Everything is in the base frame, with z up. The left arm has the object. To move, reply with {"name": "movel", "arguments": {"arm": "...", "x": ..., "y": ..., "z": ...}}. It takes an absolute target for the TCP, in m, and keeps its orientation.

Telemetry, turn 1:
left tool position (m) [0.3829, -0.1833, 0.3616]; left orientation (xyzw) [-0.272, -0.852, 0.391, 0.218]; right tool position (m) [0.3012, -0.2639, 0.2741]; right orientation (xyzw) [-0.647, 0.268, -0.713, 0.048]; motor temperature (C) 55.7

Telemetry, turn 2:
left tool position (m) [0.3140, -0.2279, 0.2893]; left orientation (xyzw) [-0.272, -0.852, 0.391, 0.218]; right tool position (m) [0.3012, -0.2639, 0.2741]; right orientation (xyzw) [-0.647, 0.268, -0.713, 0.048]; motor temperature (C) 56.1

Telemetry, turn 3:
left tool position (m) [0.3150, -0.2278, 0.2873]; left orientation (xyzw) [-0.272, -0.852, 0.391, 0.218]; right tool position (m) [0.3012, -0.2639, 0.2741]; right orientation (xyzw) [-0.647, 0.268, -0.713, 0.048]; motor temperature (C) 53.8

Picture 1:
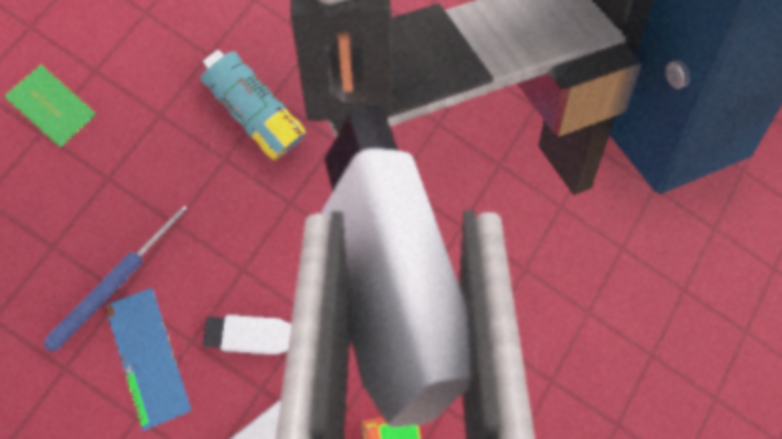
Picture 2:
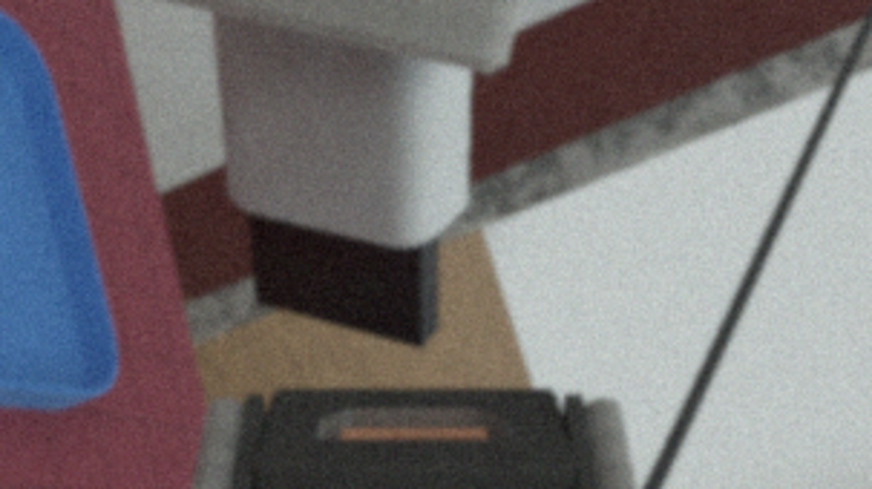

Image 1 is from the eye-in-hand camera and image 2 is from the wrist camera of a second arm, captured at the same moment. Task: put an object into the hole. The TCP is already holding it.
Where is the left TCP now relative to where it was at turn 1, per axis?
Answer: [-0.0679, -0.0445, -0.0743]
